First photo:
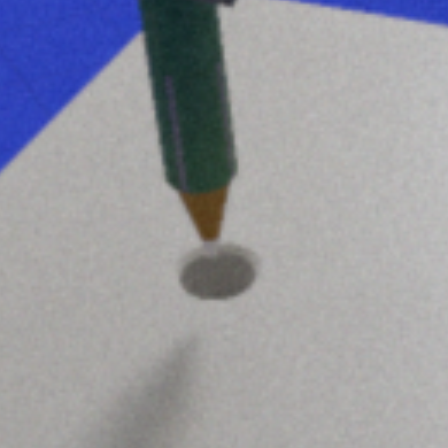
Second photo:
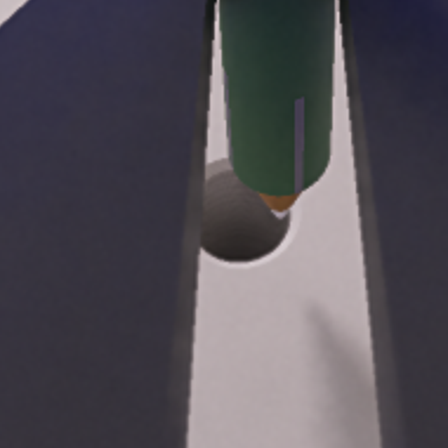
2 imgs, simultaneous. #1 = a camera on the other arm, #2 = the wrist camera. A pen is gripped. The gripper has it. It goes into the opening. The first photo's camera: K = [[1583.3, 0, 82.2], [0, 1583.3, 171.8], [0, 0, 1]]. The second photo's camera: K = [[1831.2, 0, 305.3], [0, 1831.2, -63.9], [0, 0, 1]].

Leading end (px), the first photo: (212, 255)
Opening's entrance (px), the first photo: (217, 270)
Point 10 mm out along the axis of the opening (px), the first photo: (209, 201)
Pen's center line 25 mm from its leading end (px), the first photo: (185, 61)
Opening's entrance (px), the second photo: (239, 211)
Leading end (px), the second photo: (280, 213)
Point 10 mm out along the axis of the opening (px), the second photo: (238, 155)
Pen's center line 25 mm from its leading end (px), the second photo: (278, 58)
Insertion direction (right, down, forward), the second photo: [-0.03, 0.57, 0.82]
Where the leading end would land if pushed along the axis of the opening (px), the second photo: (279, 245)
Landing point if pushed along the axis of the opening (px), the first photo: (217, 296)
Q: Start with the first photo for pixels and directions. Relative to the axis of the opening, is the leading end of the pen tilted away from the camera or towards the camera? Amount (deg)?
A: Towards, 1°
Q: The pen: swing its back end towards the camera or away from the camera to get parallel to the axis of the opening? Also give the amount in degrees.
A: Towards, 1°
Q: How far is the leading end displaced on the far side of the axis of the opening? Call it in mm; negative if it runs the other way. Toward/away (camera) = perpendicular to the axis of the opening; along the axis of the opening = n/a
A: -5
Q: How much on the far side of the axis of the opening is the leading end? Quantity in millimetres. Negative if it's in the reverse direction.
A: -5
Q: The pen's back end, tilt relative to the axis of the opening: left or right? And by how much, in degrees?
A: Left, 1°
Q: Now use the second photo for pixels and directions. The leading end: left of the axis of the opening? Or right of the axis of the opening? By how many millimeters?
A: Right, 3 mm
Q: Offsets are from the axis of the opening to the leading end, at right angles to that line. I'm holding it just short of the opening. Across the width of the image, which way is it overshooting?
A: To the right.
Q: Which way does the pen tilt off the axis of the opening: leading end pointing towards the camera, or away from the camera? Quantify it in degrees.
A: 0°
